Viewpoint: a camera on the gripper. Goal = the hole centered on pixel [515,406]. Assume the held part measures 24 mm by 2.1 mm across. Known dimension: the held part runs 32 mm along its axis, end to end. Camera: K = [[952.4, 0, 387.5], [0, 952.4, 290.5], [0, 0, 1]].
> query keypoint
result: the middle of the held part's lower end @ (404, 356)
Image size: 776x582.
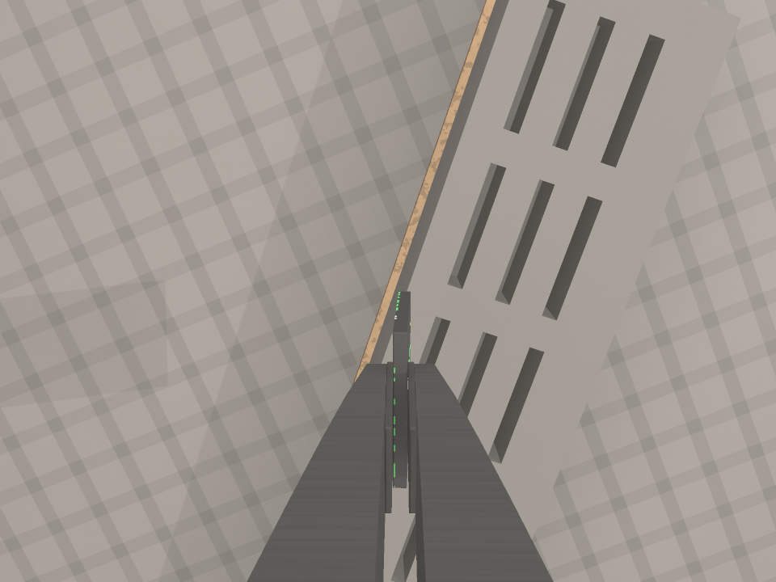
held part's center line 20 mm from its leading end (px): (401, 388)
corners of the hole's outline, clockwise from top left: (529, 347), (544, 352), (501, 464), (486, 459)
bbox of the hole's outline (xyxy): [486, 347, 544, 464]
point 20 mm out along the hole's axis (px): (530, 442)
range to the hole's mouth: 19.5 cm
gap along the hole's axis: 17.1 mm
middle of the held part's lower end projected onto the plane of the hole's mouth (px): (402, 332)
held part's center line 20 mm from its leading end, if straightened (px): (408, 390)
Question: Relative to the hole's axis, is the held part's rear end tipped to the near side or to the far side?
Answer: near side
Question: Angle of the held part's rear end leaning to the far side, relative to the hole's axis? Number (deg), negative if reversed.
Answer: -2
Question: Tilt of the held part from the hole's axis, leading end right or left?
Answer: right
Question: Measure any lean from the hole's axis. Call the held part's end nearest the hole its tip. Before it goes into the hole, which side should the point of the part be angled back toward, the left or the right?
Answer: It should be angled back toward the left.
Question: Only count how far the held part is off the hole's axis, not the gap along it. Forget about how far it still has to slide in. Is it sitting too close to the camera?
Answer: Yes
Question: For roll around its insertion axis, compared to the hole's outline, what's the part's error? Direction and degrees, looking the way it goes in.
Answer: Counterclockwise 19°
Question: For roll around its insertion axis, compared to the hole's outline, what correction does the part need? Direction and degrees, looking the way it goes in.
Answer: Clockwise 19°
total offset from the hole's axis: 27.6 mm
